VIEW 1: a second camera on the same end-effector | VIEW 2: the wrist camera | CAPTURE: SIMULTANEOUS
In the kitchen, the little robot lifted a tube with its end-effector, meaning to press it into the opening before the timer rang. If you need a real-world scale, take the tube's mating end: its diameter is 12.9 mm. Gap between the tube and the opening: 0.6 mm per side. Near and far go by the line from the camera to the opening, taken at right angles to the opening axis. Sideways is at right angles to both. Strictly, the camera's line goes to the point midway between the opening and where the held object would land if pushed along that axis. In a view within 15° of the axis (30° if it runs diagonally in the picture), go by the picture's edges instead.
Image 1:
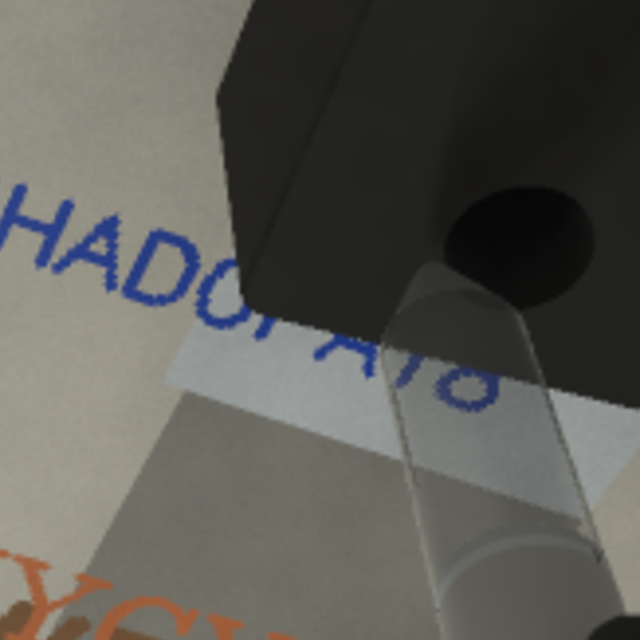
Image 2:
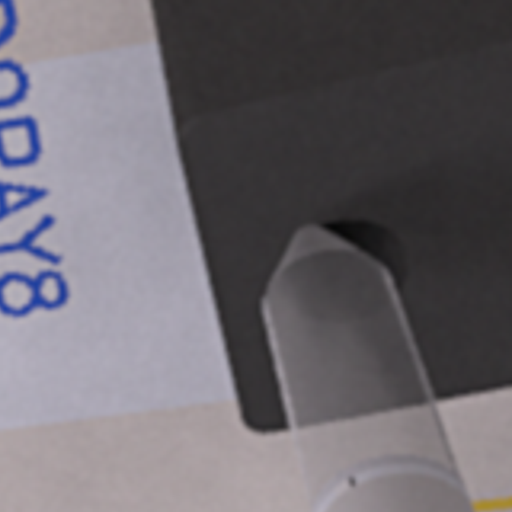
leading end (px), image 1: (432, 275)
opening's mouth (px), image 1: (518, 249)
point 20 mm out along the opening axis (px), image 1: (565, 376)
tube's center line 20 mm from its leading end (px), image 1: (470, 407)
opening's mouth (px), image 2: (343, 271)
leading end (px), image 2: (309, 238)
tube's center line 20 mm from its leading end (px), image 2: (343, 352)
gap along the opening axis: 3.6 mm
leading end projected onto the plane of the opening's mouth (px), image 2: (304, 219)
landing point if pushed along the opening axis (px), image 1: (426, 255)

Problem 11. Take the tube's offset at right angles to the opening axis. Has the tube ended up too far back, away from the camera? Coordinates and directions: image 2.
No

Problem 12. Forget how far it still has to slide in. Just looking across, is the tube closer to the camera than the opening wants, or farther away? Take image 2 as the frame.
closer
